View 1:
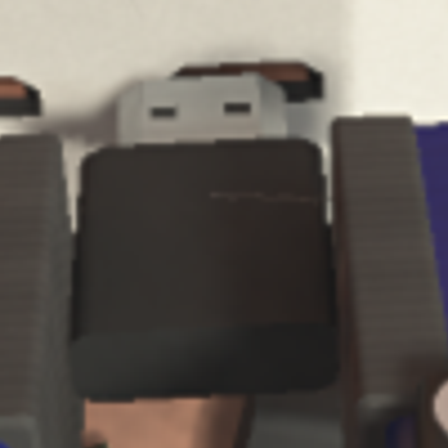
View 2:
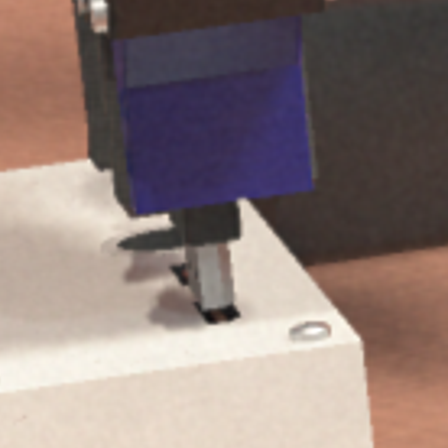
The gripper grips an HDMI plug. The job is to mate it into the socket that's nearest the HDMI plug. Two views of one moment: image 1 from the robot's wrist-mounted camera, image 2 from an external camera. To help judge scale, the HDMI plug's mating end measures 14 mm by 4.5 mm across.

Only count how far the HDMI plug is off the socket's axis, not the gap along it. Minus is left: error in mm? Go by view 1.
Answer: -3.5 mm
